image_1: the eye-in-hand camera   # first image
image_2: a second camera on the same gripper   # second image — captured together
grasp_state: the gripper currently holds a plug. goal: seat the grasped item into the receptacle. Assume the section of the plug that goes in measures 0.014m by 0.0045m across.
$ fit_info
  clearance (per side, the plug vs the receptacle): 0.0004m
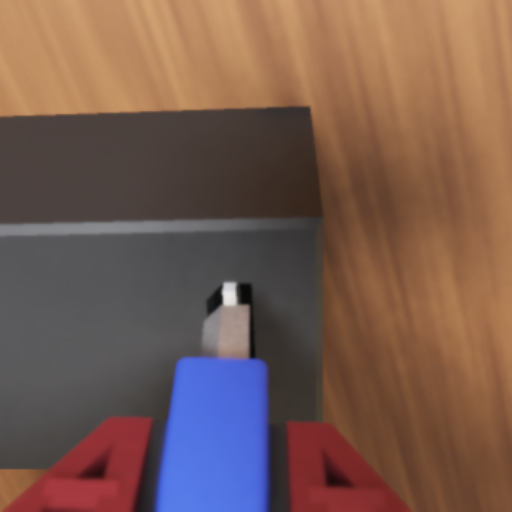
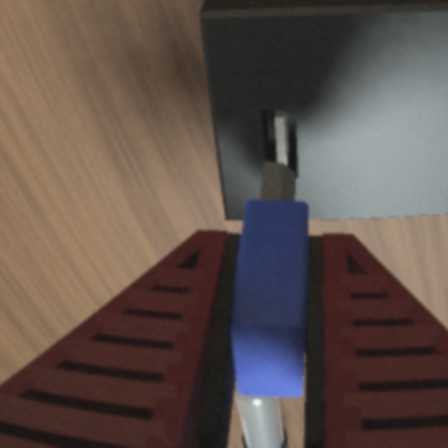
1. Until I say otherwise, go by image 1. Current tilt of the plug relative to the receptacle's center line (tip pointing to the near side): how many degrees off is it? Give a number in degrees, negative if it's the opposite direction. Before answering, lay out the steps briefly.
If it were straight, the plug would be seen about 43° from end-on
It's seen about 40° from end-on
Its back end leans 43 - 40 = 3° to the near side, so its tip points to the far side
So: -3

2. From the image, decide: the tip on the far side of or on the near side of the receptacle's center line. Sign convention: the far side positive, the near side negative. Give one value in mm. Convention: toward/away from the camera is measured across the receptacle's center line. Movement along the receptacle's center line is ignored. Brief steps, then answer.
Image 1: tip at (227, 358), receptacle at (231, 334)
Image 2: tip at (280, 198), receptacle at (281, 150)
Let g be the gap along the axis, d the offset away from image 1's camera, and s the offset to the right in image 1
s ≈ -0.4 mm
In image 1 it looks 2.4 mm out along the axis: 0.66 g + 0.75 d = 2.4
In image 2 it looks 7.1 mm out along the axis: 0.56 g - 0.83 d + 0.01 s = 7.1
Solving: g = 7.6 mm, d = -3.5 mm
So: -3.5

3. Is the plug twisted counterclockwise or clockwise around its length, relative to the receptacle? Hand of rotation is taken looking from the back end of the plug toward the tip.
Clockwise
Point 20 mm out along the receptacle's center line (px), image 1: (223, 479)
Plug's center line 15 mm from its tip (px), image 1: (219, 472)
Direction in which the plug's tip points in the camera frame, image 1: [0.05, -0.45, 0.89]
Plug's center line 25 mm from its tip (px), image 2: (271, 336)
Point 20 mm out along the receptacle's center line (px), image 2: (274, 237)
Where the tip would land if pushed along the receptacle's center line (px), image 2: (282, 168)
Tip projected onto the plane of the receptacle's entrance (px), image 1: (229, 311)

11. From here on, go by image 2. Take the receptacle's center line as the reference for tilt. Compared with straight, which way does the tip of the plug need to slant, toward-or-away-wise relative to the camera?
Away from the camera
